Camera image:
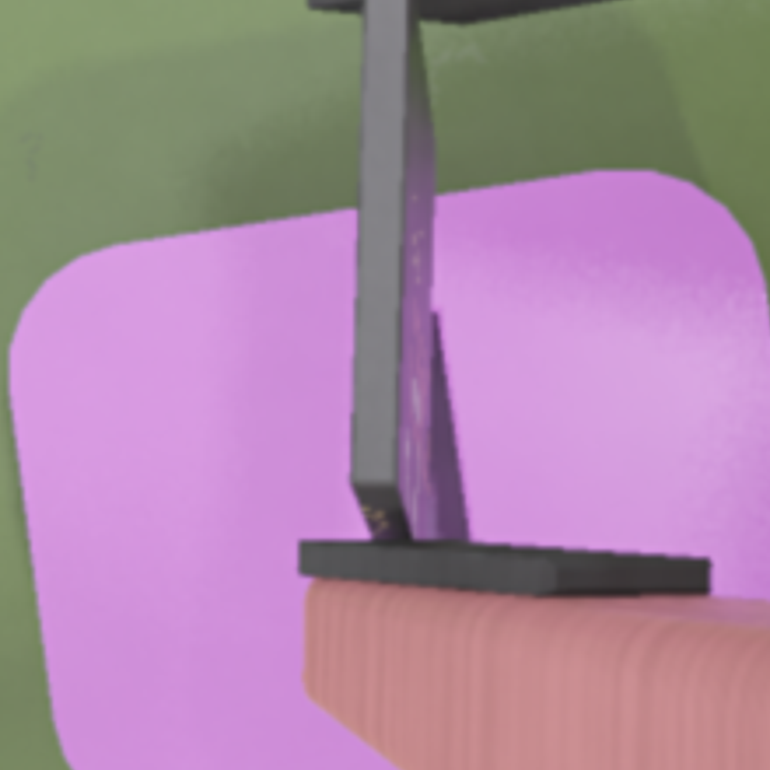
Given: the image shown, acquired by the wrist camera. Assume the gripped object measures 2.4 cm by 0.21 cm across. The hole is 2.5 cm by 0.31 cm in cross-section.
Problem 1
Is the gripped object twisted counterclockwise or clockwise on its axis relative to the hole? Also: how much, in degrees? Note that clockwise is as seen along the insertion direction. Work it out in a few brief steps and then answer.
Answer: Across its leading end, its midline runs from (391, 361) to (431, 361)
Matched to the hole, that would run from (392, 363) to (431, 358)
So it's rolled about 9° clockwise
=> Clockwise, 9°
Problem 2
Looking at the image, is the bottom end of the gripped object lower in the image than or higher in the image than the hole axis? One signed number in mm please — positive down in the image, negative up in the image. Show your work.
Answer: Leading end at (411, 361), hole at (440, 502)
Gap along the axis ≈ 31.5 mm
Pushed straight in, it lands at (429, 383)
Its miss has a component of 118.3 px up in the image
Scale that way ≈ 15.18 px/mm
Offset = 118.3 / 15.18 = 7.8 mm
=> -7.8
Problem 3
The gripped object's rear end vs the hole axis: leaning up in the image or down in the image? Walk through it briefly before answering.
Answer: Leading end at (411, 361)
30 mm back along its center line: (383, 228)
If it were straight, that would be at (387, 329)
The difference has a component of 101.8 px up in the image
At about 22.1 px/mm, that's 101.8 / 22.1 = 4.6 mm
Its rear end leans asin(4.6 / 30) = 9° that way, so its leading end points down in the image
=> Up
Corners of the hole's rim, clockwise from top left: (388, 317), (437, 310), (493, 689), (443, 694)
